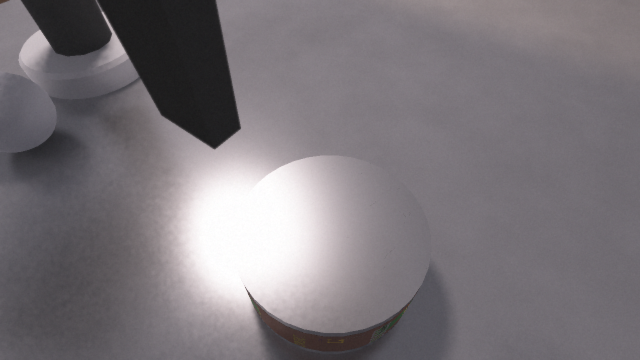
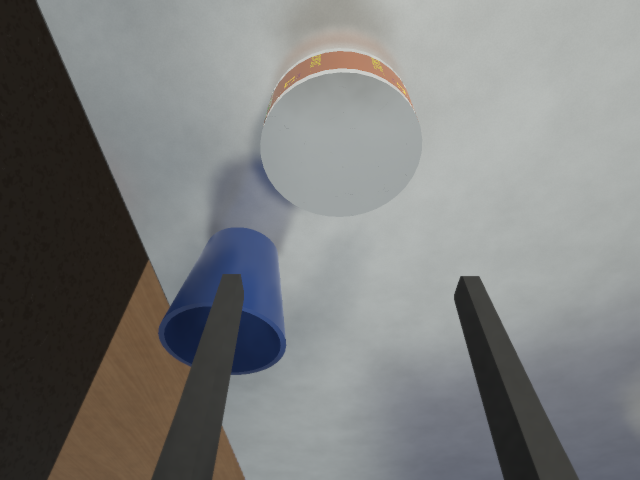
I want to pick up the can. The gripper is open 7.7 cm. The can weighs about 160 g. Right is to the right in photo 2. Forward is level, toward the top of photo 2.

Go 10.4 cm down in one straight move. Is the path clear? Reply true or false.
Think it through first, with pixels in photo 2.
Path of the gripper's tip: (349, 284) to (341, 142)
Height above the table: 12.7 cm to 2.3 cm
After 9.2 cm, a finger hits the can at (268, 144).
Answer: false
